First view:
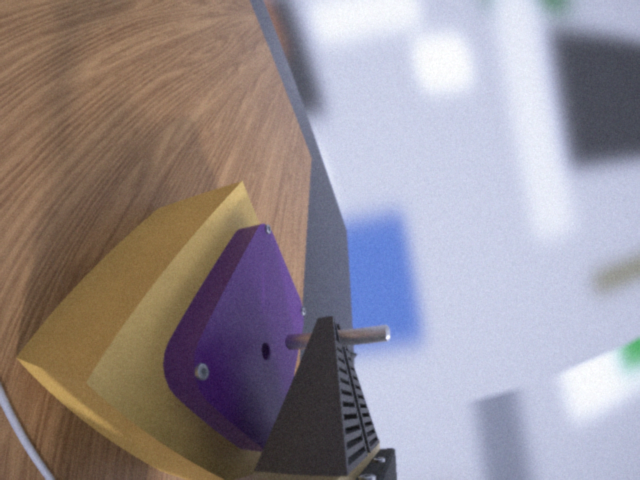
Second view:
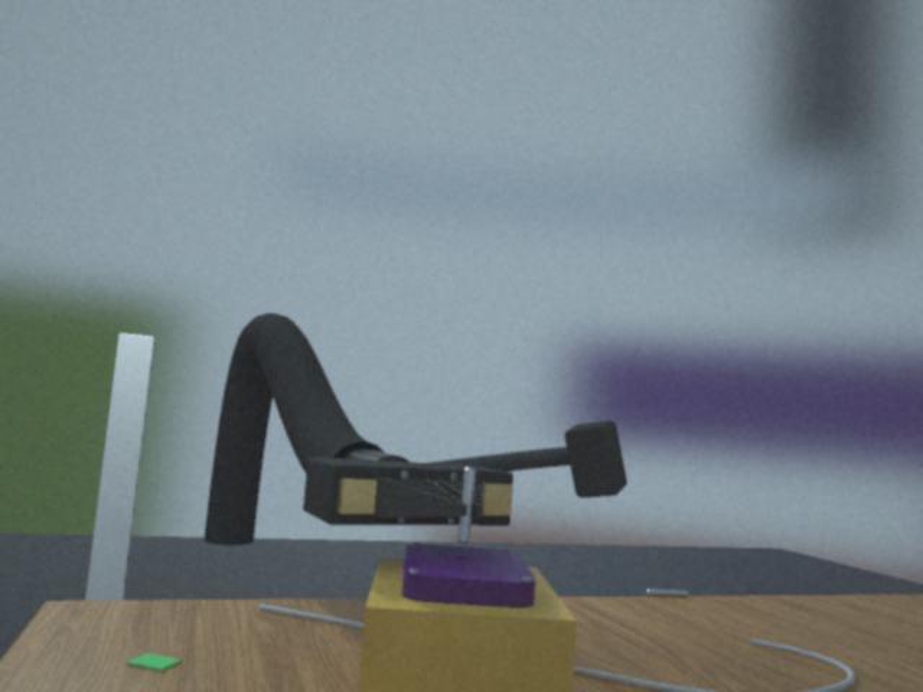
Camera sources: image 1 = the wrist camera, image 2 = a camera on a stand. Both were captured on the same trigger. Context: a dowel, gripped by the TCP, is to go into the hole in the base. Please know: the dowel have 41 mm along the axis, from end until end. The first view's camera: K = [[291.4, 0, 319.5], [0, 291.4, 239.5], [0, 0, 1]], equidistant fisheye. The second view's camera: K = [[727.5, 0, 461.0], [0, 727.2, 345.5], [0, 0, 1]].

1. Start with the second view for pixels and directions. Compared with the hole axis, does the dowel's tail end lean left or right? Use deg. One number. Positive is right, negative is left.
1.2

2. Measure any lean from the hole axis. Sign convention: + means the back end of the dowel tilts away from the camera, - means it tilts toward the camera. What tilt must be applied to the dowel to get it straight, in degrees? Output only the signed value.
-3.0

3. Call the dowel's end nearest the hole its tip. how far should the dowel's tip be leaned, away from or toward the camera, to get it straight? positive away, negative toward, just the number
+3.0°

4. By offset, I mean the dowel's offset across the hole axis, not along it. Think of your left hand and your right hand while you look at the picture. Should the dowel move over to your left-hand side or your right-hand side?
It should move over to the left-hand side.

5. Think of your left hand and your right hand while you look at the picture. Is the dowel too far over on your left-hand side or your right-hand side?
It's too far over on the right-hand side.

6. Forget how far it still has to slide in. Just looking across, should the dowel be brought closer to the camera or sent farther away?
farther away

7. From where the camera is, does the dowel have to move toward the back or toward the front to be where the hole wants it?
back
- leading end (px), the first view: (287, 342)
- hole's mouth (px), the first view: (266, 351)
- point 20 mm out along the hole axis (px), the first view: (312, 348)
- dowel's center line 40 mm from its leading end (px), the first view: (386, 333)
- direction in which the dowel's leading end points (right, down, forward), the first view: [-0.94, 0.18, 0.27]
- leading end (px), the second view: (463, 542)
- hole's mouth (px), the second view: (460, 557)
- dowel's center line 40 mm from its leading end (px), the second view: (470, 470)
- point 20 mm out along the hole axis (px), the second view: (463, 521)
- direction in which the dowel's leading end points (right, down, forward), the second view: [-0.10, 0.98, -0.16]
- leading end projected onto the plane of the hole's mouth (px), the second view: (462, 559)
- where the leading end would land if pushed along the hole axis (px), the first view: (267, 343)
